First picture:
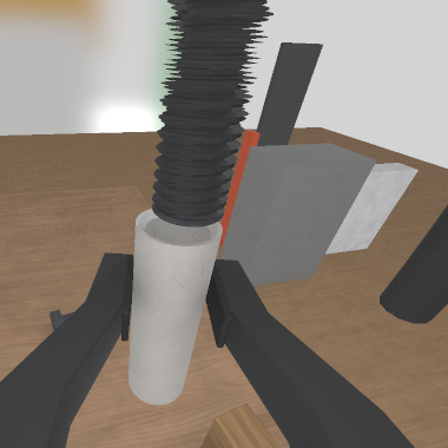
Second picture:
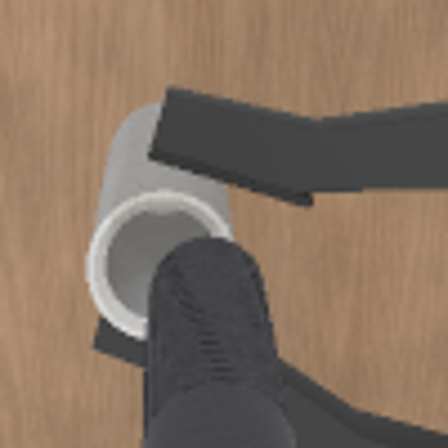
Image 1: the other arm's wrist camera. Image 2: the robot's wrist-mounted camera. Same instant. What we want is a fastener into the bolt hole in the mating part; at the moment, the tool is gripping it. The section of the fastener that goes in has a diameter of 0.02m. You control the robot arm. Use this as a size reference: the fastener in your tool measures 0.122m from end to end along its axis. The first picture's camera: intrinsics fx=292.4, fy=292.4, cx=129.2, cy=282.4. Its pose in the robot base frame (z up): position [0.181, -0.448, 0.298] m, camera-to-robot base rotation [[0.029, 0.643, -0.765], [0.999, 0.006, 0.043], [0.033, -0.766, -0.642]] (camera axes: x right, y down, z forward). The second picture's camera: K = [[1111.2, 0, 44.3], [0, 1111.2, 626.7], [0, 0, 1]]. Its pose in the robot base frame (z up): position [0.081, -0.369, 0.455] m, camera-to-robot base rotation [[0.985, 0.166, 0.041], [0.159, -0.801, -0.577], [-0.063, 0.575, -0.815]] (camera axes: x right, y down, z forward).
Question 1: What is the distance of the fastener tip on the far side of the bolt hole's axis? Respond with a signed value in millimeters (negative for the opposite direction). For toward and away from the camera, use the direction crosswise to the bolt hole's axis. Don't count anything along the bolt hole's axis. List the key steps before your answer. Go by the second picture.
The second picture: leading end at (205, 291), bolt hole at (161, 268)
The first picture: leading end at (186, 211), bolt hole at (178, 223)
Let g be the gap along the axis, d the offset away from the second picture's camera, and s the offset to the right in the second picture
s ≈ 7.7 mm
In the second picture it looks 3.8 mm out along the axis: 0.29 g + 0.95 d - 0.06 s = 3.8
In the first picture it looks 3.5 mm out along the axis: 0.9 g - 0.2 d - 0.39 s = 3.5
Solving: g = 7.7 mm, d = 2.1 mm
So: +2.1
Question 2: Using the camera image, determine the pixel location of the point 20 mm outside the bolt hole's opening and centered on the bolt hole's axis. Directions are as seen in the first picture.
(188, 156)
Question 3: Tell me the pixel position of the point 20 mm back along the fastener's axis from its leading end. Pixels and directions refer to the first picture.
(199, 130)
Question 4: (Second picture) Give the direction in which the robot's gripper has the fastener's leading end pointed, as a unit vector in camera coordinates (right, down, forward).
[0.09, -0.57, 0.81]
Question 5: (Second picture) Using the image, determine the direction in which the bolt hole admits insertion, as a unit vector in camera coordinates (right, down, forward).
[0.09, -0.57, 0.81]
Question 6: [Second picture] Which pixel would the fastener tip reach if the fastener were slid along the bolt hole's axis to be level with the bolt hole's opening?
(204, 277)
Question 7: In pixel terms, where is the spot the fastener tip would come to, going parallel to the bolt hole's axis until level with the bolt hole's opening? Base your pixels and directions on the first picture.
(182, 236)
